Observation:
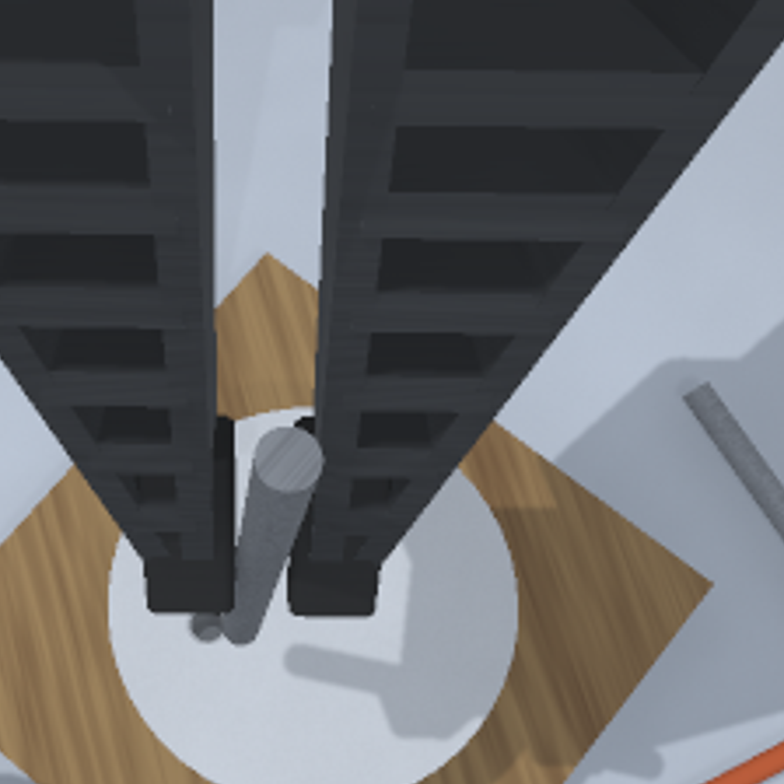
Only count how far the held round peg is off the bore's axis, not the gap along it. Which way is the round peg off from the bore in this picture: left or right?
right
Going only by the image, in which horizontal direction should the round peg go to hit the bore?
Leftward
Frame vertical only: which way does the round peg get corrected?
Toward the top
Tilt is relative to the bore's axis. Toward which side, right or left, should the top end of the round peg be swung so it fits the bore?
left
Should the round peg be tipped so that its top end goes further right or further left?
left
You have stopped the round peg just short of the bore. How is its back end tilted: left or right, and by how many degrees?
Right, 4°
